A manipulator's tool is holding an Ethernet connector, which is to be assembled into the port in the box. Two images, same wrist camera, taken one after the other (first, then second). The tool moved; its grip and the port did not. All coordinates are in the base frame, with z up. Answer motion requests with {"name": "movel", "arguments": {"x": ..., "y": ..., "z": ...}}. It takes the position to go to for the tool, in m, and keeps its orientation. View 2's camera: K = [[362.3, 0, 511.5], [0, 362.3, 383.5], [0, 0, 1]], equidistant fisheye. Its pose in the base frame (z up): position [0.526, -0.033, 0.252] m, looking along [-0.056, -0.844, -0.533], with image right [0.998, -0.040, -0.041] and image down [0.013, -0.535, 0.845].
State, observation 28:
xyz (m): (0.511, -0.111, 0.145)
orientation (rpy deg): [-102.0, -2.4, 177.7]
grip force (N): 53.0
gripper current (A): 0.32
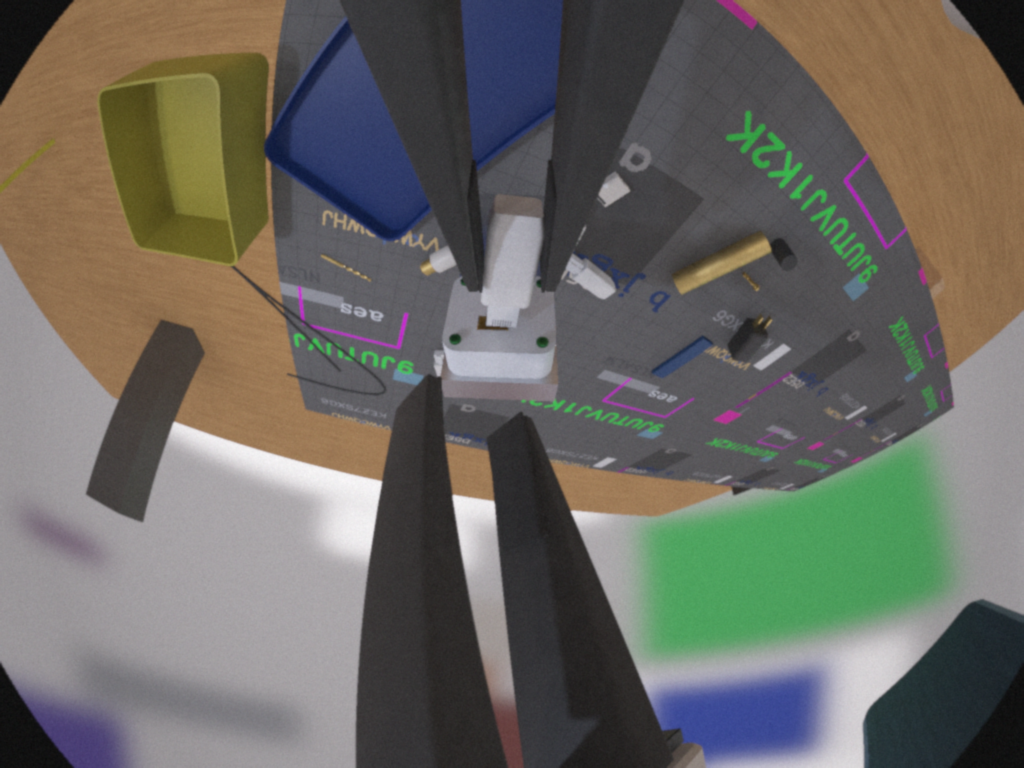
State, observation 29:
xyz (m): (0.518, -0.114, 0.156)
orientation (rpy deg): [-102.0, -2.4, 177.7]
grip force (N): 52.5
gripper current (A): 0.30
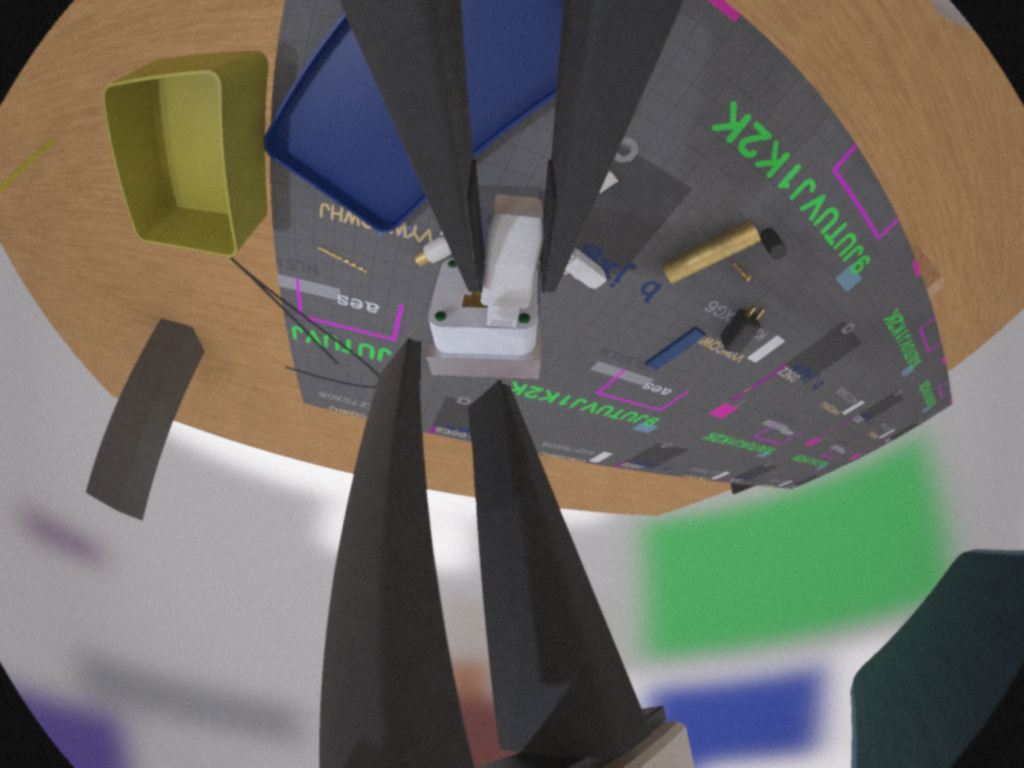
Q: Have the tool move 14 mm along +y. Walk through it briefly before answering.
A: Now at (0.518, -0.114, 0.156)
Move by (0.000, 0.014, 0.000)
x: 0.518 + 0.000 = 0.518
y: -0.114 + 0.014 = -0.100
z: 0.156 + 0.000 = 0.156
Final answer: {"name": "movel", "arguments": {"x": 0.518, "y": -0.100, "z": 0.156}}
